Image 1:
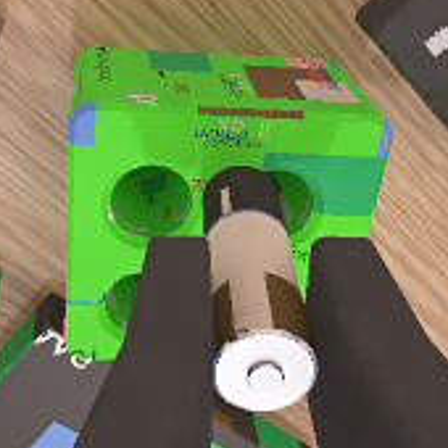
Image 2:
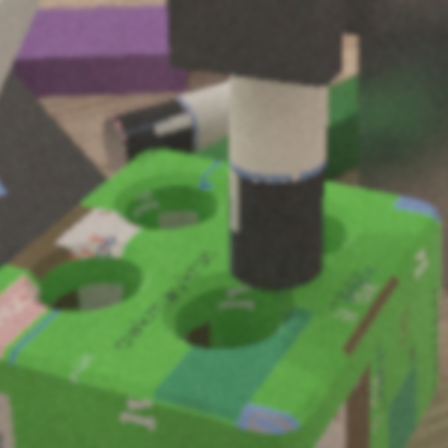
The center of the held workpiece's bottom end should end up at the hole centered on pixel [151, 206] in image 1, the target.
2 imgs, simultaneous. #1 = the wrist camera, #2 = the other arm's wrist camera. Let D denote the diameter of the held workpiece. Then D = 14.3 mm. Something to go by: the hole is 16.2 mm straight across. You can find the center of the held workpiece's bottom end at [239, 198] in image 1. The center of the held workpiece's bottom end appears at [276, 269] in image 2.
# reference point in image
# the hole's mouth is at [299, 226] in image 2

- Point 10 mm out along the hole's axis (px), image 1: [155, 233]
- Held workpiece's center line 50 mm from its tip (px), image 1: [264, 373]
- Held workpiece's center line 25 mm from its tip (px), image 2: [278, 112]
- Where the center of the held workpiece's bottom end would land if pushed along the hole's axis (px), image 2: [276, 284]
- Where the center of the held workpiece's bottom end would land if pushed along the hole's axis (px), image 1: [237, 192]
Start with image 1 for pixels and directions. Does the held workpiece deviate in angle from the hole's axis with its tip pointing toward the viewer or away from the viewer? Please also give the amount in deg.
Away, 1°
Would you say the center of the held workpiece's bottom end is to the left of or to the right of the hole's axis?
Right
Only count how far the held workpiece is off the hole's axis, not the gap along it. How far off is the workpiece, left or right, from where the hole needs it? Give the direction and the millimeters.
16.7 mm right
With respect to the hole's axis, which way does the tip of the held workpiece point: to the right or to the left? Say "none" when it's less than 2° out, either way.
Right
